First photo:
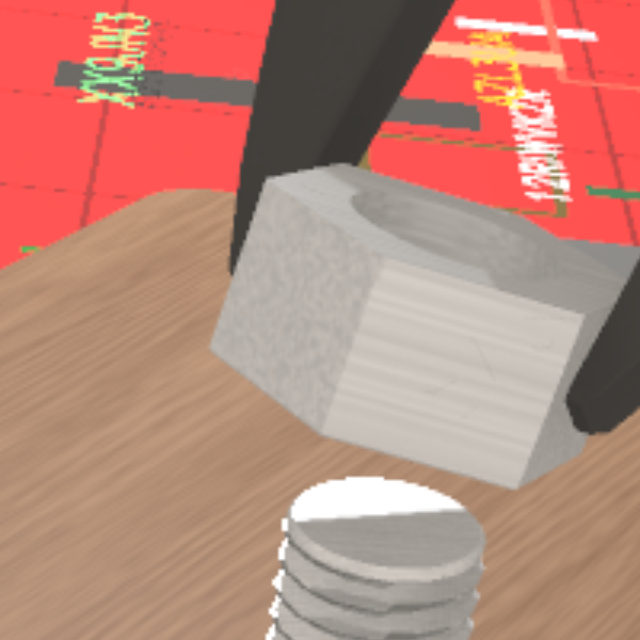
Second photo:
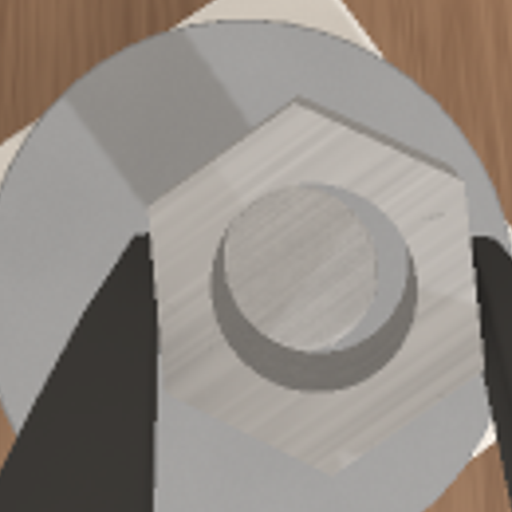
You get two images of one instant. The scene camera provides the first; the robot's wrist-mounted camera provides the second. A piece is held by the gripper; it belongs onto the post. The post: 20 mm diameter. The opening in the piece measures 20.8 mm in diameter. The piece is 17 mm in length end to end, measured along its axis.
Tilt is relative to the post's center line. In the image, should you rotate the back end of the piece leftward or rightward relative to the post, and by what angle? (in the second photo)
Rightward, 6°
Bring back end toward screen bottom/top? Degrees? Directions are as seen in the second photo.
Toward screen top, 12°
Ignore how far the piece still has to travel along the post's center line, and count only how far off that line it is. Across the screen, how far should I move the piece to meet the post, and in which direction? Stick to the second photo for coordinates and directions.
0.9 mm to the left
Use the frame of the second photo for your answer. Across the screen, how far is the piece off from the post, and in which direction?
0.9 mm to the right
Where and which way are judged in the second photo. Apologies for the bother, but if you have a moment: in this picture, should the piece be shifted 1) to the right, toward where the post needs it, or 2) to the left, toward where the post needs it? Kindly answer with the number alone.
2
